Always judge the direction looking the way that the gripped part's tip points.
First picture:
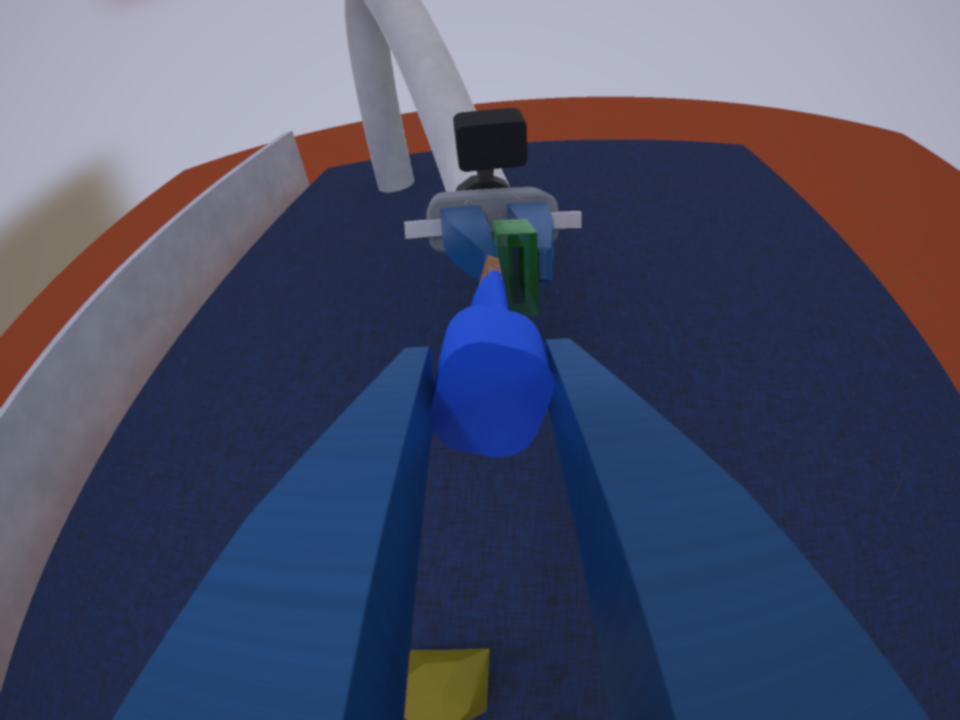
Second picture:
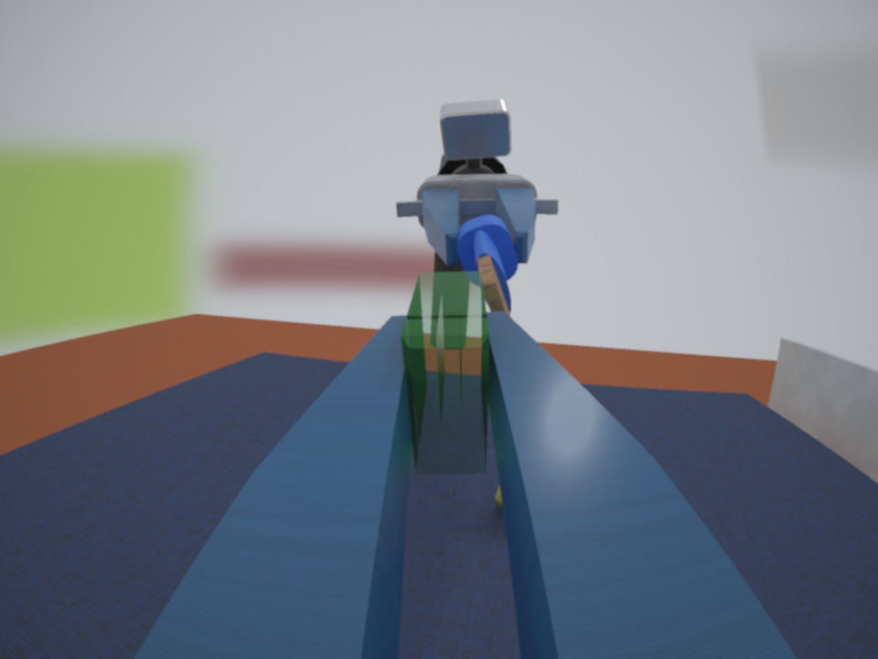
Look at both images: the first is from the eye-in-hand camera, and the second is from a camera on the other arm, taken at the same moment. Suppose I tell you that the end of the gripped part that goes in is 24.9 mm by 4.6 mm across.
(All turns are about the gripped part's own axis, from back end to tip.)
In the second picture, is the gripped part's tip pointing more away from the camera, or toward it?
Toward
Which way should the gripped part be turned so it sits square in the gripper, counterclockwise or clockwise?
Counterclockwise
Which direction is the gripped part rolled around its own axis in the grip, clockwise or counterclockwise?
Clockwise
